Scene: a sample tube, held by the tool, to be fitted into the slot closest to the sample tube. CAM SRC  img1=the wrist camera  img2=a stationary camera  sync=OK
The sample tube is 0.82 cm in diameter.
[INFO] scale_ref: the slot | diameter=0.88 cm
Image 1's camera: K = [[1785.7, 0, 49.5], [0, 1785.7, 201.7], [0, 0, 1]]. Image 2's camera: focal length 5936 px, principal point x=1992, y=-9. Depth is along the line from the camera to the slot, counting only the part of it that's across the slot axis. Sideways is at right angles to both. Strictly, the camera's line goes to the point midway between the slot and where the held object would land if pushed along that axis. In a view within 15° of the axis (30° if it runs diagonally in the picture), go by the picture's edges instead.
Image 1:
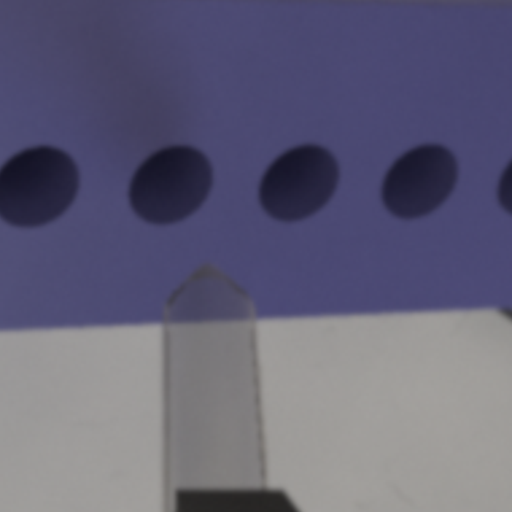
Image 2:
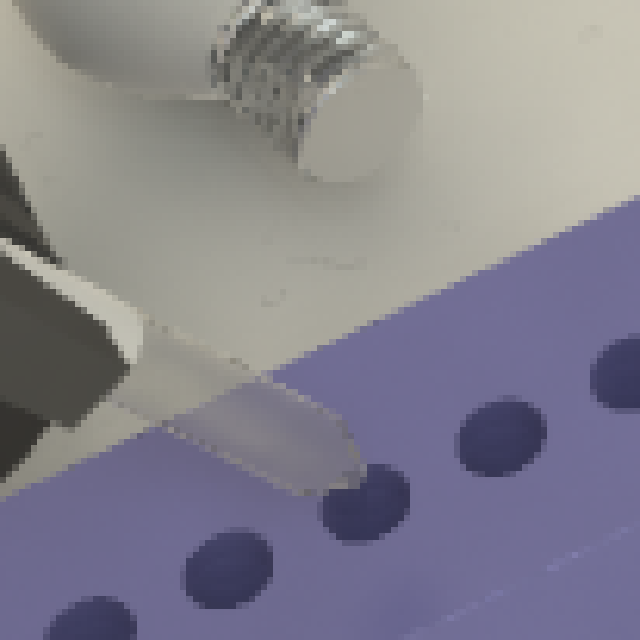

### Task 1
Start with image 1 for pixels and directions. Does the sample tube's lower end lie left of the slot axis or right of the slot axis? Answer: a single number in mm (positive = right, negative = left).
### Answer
-2.2
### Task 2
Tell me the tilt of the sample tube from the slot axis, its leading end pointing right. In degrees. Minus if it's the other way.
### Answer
18
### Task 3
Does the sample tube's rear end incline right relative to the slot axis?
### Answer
no
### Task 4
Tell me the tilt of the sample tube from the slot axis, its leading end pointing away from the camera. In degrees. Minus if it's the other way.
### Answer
13
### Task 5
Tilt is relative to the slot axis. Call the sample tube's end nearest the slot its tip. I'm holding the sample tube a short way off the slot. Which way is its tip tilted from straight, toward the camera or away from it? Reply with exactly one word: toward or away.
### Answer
away
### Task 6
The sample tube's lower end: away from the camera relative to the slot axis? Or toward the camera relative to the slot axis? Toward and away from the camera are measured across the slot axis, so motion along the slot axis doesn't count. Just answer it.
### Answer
away
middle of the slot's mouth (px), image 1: x=171, y=185
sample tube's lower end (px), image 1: x=207, y=271
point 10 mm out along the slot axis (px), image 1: x=212, y=238
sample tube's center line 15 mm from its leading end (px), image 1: x=211, y=366
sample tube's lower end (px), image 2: x=358, y=476
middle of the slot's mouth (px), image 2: x=365, y=503
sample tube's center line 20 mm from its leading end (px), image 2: x=230, y=410
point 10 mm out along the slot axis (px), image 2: x=336, y=446
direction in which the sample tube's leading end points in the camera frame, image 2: [0.35, 0.37, 0.86]
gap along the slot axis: 9.6 mm
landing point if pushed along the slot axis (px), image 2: x=385, y=530
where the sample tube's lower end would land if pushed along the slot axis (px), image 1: x=168, y=220
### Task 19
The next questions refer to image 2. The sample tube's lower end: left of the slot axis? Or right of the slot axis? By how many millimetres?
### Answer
0.5 mm right
